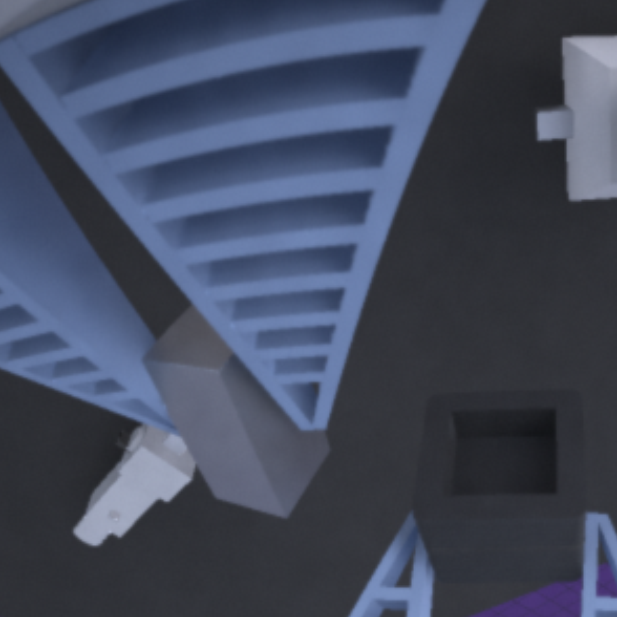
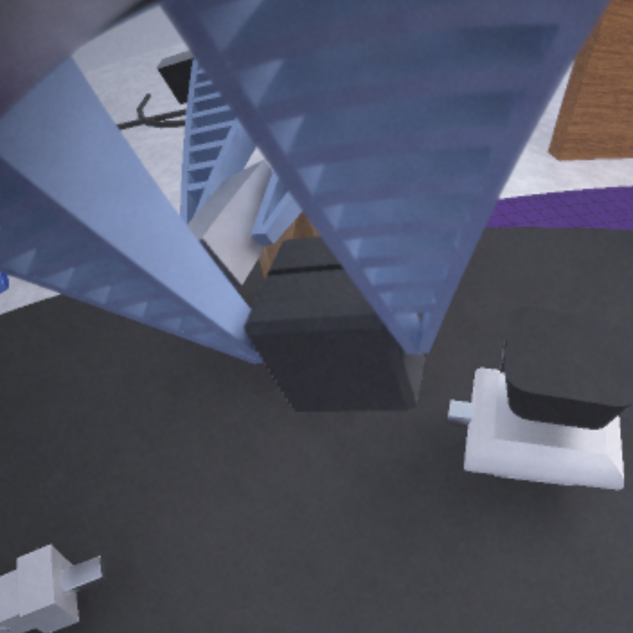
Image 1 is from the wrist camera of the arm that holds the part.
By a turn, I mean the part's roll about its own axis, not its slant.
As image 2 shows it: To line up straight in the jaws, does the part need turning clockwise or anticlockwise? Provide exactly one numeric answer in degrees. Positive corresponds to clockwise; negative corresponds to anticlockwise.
18

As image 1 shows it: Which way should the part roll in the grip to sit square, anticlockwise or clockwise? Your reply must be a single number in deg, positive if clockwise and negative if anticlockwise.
-18

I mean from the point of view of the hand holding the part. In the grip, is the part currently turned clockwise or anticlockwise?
Clockwise

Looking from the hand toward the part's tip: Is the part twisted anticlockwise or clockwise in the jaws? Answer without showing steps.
Clockwise

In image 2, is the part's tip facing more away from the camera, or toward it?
Toward
